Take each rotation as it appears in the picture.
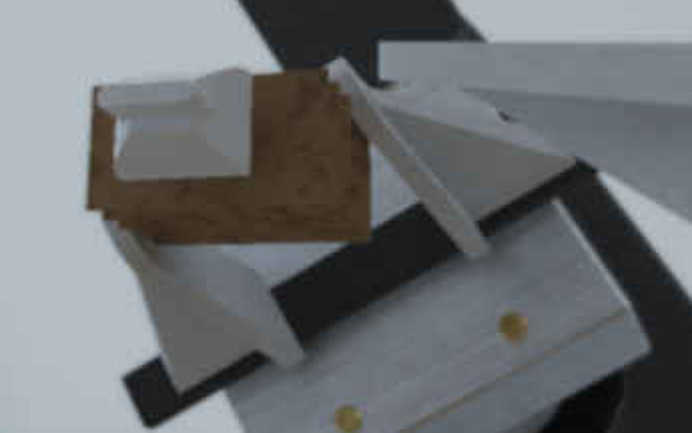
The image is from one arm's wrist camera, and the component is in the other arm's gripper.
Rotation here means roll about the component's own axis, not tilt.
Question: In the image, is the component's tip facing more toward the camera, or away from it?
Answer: Toward
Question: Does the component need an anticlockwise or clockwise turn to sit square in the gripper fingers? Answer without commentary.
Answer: Anticlockwise
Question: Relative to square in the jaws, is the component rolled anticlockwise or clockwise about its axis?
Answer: Clockwise
